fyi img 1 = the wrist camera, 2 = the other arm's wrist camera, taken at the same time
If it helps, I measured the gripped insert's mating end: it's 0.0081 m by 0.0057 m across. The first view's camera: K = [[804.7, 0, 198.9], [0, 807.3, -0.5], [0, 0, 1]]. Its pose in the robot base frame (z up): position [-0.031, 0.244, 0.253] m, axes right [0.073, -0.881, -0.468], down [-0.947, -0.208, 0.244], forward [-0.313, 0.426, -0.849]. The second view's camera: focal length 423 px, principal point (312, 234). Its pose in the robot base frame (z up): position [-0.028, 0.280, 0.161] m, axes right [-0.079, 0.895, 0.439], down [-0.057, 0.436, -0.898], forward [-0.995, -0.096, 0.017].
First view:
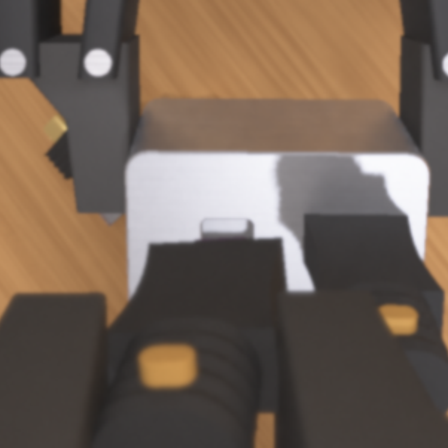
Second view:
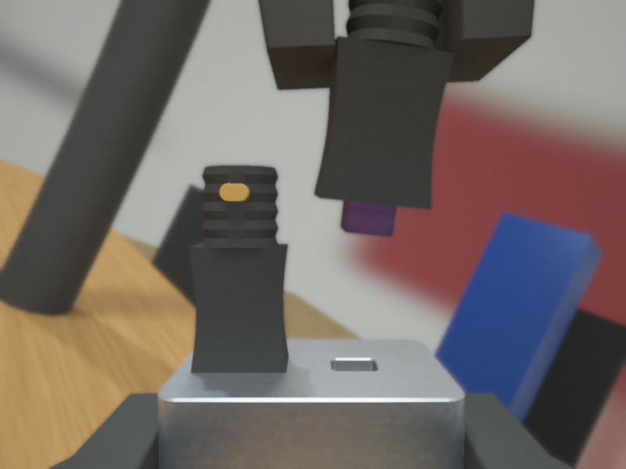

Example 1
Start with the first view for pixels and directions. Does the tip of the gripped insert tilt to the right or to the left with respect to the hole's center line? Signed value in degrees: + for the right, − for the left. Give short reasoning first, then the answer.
Tip at (222, 256)
30 mm back along its center line: (189, 379)
If it were straight, that would be at (221, 408)
The difference has a component of 31.4 px to the left
At about 9.88 px/mm, that's 31.4 / 9.88 = 3.2 mm
Its rear end leans asin(3.2 / 30) = 6° that way, so its tip points to the right
Answer: +6
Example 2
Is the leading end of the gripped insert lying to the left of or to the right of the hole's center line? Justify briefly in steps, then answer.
Tip at (222, 256), hole at (227, 237)
Gap along the axis ≈ 26.7 mm
Pushed straight in, it lands at (223, 176)
Its miss has a component of 3.8 px to the left
Scale that way ≈ 5.83 px/mm
Offset = 3.8 / 5.83 = 0.7 mm
Answer: left
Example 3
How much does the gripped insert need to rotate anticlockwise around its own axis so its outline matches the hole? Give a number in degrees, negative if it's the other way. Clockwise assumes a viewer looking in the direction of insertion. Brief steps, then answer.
Across its tip, its midline runs from (195, 257) to (250, 255)
Matched to the hole, that would run from (195, 255) to (250, 258)
So it's rolled about 6° anticlockwise
Answer: -6
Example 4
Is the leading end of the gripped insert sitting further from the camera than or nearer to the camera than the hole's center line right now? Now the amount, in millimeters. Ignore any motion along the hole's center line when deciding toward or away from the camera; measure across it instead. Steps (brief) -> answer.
The first view: tip at (222, 256), hole at (227, 237)
The second view: tip at (365, 232), hole at (354, 364)
Let g be the gap along the axis, d the offset away from the first view's camera, and s the offset to the right in the first view
s ≈ -0.7 mm
In the first view it looks 2.6 mm out along the axis: 0.47 g + 0.88 d = 2.6
In the second view it looks 21.2 mm out along the axis: 0.94 g + 0.34 d - 0.03 s = 21.2
Solving: g = 26.6 mm, d = -11.3 mm
Answer: nearer, 11.3 mm
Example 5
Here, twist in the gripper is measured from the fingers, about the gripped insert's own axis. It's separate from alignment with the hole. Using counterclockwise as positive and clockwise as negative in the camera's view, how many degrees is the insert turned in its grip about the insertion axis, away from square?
+6°
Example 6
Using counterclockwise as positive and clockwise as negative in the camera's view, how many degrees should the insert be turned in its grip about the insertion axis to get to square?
-6°
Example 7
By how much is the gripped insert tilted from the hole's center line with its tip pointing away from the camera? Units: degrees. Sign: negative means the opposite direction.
+6
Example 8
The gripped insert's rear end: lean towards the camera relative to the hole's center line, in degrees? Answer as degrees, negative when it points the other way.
+6
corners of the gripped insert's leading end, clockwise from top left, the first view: (193, 238), (248, 236), (252, 274), (197, 276)
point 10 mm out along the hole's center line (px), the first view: (227, 267)
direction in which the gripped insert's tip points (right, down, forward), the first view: [0.14, -0.10, 0.99]
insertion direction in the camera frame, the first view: [0.03, -0.20, 0.98]
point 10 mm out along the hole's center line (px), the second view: (354, 314)
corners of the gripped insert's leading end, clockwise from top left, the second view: (340, 227), (383, 231), (392, 237), (345, 232)
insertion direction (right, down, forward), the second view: [0.00, 1.00, 0.06]
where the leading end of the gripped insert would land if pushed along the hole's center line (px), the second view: (364, 388)
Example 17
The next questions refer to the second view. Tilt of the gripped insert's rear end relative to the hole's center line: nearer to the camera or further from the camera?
nearer
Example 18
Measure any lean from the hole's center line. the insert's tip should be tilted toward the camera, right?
yes
